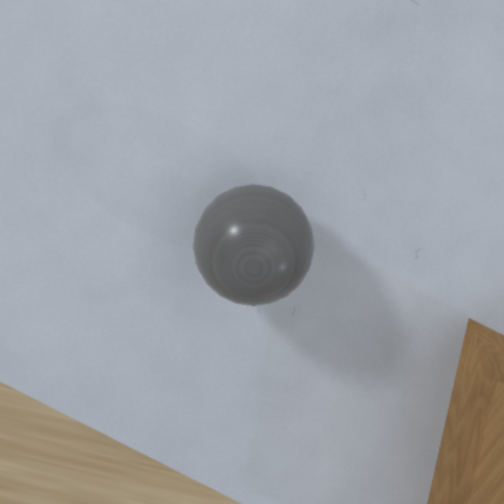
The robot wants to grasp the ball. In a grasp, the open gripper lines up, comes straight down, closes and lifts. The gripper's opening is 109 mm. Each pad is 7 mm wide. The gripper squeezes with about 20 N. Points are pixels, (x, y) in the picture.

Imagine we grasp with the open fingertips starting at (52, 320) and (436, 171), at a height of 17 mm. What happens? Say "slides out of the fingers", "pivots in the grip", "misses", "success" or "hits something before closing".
success
